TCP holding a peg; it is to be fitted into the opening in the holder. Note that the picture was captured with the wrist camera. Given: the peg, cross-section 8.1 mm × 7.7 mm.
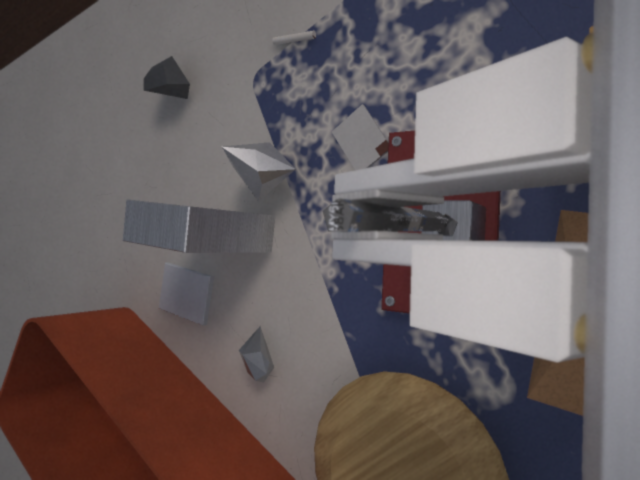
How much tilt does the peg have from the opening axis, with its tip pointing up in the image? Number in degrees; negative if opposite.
1.8
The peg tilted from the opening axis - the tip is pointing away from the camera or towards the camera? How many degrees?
Away, 2.2°
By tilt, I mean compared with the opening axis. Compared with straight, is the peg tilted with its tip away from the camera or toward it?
It's tilted with its tip away from the camera.
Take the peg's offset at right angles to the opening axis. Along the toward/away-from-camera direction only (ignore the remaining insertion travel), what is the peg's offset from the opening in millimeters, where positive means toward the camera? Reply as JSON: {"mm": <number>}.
{"mm": 3.5}
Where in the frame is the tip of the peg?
(438, 222)
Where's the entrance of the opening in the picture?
(445, 226)
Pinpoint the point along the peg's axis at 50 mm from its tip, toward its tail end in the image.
(393, 220)
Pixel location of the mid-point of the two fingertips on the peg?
(364, 219)
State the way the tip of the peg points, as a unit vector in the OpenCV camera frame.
[0.49, -0.02, 0.87]
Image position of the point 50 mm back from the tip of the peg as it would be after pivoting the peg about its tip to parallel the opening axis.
(388, 213)
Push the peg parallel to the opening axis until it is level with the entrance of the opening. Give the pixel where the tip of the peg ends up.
(453, 225)
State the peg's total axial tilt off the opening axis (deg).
2.8°
